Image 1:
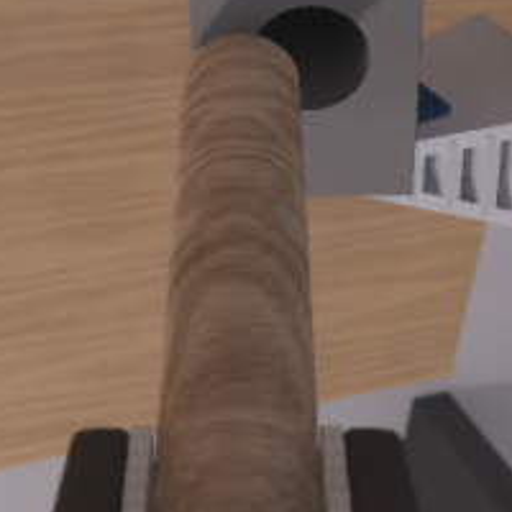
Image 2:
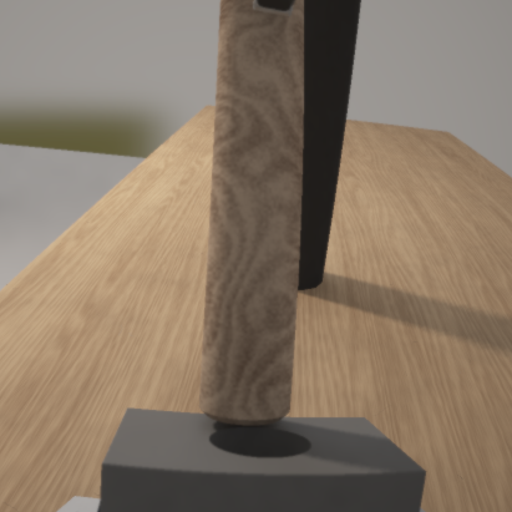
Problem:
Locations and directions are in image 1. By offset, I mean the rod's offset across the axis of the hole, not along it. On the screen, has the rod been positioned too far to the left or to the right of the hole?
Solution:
It has been positioned too far to the left.

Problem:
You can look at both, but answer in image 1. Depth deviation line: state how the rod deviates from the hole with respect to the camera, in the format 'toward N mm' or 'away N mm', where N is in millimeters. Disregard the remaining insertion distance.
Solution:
away 2 mm

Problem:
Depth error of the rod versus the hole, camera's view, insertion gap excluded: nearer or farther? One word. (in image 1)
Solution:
farther

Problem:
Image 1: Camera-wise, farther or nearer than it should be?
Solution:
Farther
